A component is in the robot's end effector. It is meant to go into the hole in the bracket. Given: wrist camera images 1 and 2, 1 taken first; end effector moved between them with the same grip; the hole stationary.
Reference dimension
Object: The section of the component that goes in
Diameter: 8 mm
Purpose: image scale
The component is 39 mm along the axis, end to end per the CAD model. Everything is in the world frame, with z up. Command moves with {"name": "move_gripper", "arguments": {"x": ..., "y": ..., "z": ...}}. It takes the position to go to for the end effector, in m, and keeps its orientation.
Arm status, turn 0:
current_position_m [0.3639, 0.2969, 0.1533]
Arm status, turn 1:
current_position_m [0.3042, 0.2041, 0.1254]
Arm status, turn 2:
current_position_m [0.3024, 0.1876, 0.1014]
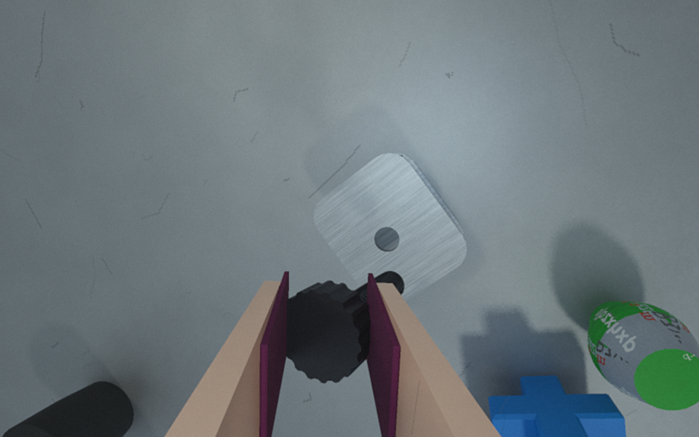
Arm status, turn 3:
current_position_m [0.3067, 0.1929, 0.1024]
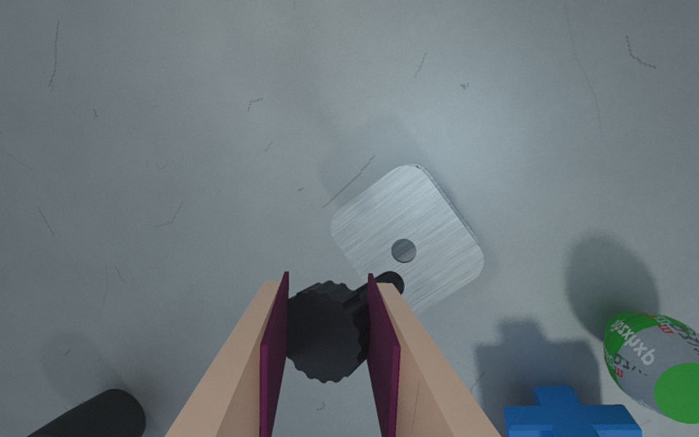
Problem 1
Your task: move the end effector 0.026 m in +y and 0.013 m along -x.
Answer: {"name": "move_gripper", "arguments": {"x": 0.2937, "y": 0.2189, "z": 0.1024}}
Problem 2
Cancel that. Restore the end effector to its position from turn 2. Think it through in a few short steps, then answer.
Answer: Now at [0.3067, 0.1929, 0.1024]
Move by [-0.0043, -0.0053, -0.0010]
x: 0.3067 - 0.0043 = 0.3024
y: 0.1929 - 0.0053 = 0.1876
z: 0.1024 - 0.0010 = 0.1014
Answer: {"name": "move_gripper", "arguments": {"x": 0.3024, "y": 0.1876, "z": 0.1014}}
